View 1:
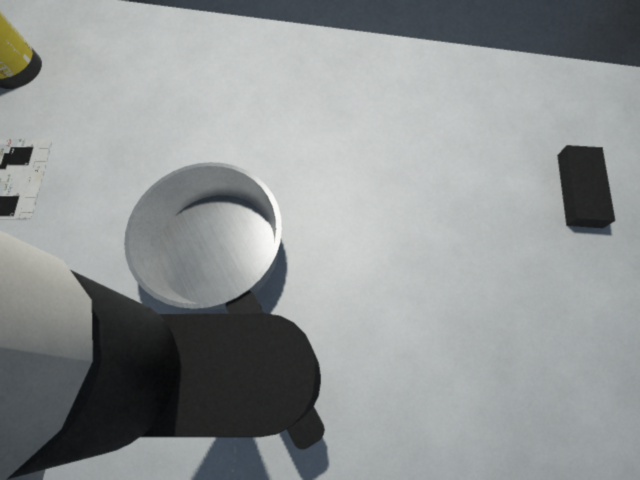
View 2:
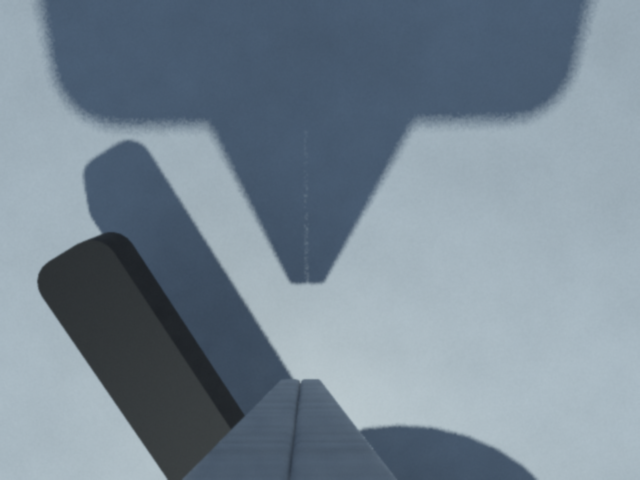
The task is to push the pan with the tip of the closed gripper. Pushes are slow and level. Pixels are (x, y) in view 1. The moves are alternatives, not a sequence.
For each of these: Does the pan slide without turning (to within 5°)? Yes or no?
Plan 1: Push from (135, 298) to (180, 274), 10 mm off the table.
Yes
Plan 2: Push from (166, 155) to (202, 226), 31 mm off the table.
Yes
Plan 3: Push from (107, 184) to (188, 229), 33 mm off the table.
Yes
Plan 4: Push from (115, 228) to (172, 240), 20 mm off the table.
Yes
